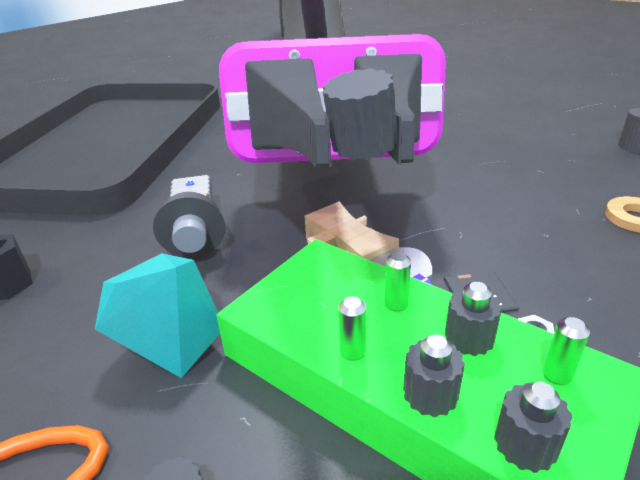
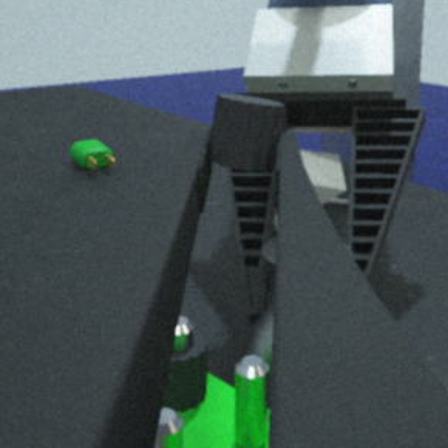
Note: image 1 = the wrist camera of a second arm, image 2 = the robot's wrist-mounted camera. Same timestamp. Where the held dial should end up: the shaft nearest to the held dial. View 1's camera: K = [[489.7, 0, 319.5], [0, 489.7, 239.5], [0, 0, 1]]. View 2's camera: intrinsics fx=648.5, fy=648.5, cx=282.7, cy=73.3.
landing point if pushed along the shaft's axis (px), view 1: (364, 299)
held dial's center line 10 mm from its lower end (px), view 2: (247, 121)
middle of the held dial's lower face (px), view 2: (240, 163)
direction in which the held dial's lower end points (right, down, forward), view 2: [-0.16, 0.99, 0.05]
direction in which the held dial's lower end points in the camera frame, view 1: [0.17, 0.75, 0.64]
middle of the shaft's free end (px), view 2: (252, 361)
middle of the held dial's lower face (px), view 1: (364, 142)
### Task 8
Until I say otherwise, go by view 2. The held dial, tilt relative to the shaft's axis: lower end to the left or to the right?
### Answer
left
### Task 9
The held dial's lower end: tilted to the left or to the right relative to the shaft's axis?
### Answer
left
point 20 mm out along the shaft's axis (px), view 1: (351, 249)
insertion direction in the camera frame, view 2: [-0.03, 0.99, 0.14]
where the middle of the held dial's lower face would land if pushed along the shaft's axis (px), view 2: (237, 363)
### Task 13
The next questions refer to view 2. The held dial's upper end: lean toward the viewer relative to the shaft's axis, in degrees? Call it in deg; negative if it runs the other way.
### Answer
-5
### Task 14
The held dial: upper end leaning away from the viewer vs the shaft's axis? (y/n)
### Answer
yes
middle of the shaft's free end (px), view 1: (352, 302)
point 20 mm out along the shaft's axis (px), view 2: (254, 286)
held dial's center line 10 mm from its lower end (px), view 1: (360, 105)
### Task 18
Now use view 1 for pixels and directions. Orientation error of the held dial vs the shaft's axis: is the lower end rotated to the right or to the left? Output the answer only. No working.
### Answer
right
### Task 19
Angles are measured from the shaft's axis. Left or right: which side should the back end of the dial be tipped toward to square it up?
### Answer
Right
